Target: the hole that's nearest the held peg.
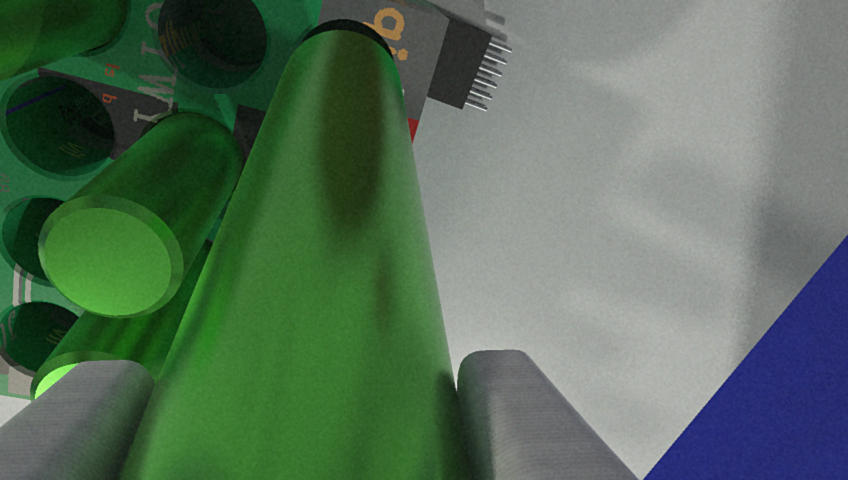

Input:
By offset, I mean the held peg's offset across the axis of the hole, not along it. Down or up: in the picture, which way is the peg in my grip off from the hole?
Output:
up
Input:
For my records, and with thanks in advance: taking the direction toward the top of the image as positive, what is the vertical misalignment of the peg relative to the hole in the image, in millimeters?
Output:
+2 mm
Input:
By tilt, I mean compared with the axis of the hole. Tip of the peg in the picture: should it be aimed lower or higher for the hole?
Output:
lower
